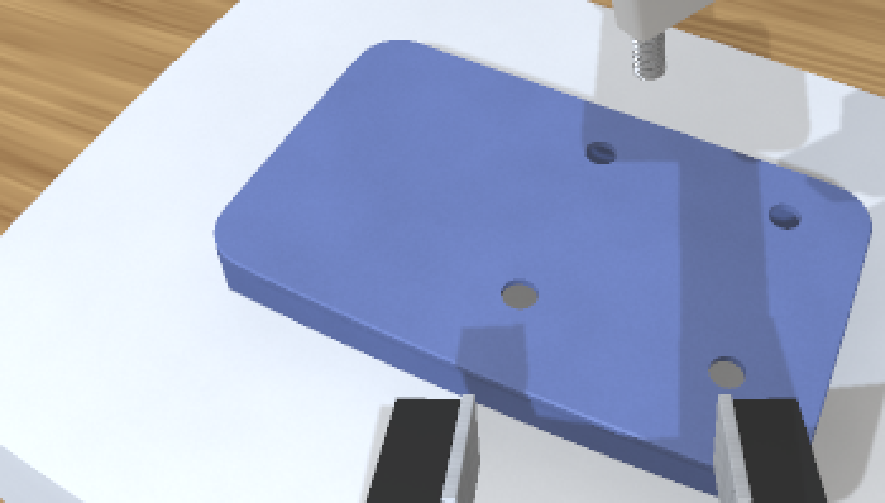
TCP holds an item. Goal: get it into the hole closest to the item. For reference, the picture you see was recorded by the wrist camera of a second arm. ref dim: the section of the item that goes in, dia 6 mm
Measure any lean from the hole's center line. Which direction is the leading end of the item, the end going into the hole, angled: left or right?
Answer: right
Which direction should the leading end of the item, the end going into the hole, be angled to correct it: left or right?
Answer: left
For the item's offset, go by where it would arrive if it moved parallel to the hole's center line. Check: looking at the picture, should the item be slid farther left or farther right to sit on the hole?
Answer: Farther left
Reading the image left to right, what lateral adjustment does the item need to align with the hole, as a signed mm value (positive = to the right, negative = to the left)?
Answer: -7 mm
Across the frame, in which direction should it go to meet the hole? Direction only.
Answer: left
